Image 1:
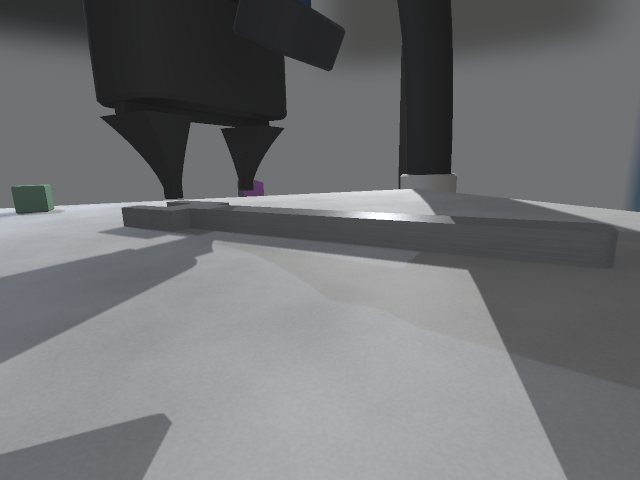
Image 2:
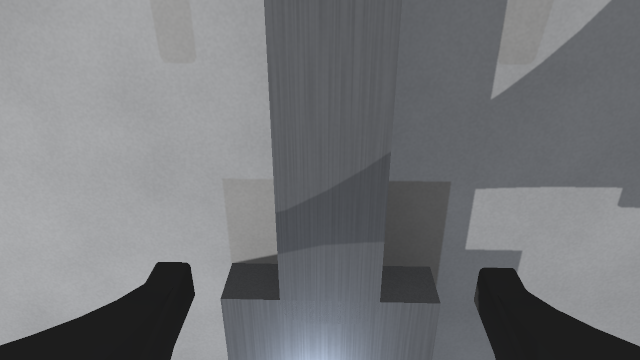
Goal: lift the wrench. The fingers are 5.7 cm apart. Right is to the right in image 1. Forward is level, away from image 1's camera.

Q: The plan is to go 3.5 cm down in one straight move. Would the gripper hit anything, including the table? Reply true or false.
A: true
